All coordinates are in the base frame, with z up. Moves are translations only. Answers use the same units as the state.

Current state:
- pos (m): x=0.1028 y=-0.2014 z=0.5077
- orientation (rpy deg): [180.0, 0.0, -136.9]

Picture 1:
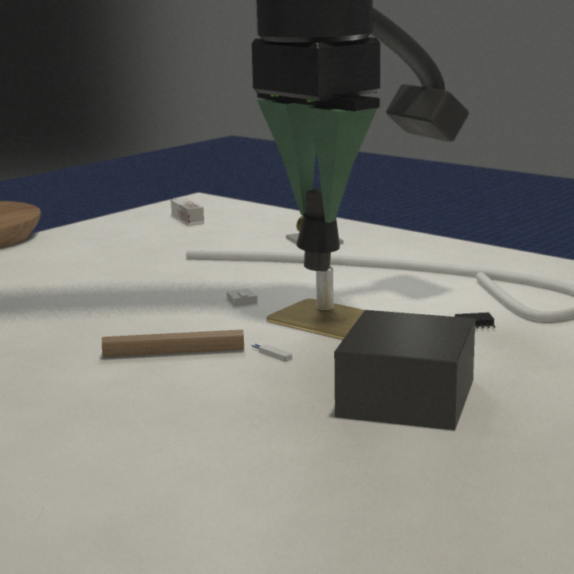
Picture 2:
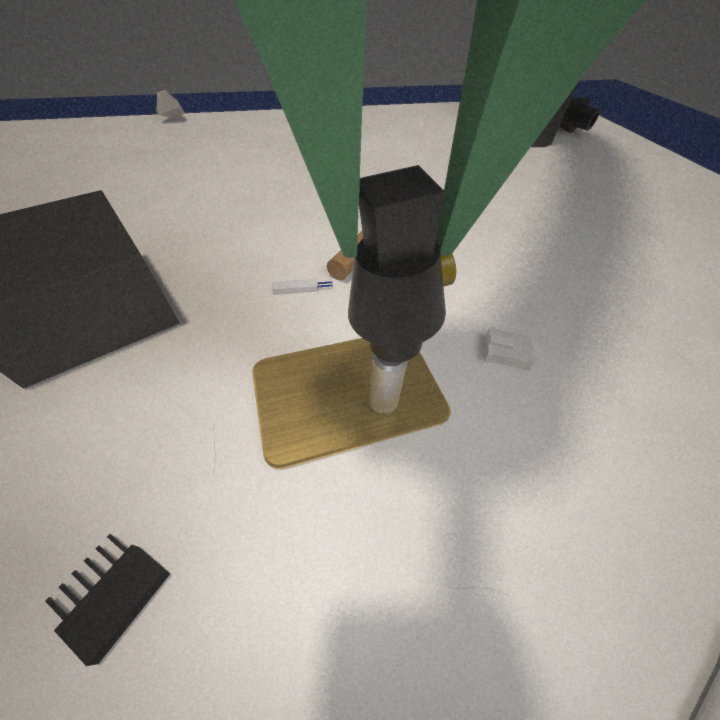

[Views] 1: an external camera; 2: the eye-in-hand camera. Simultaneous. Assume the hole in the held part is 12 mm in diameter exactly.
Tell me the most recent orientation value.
[180.0, 0.0, -136.9]
